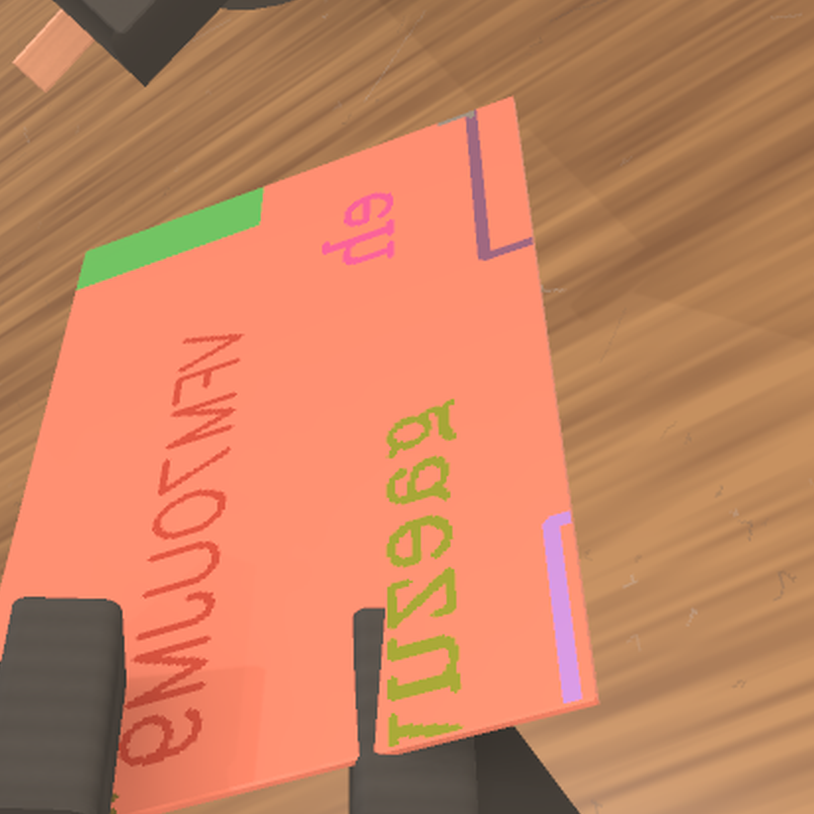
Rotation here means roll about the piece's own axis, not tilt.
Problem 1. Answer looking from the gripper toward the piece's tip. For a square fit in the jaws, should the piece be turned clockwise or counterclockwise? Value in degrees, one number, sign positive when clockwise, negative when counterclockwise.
26

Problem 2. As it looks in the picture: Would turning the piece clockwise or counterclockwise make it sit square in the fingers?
clockwise
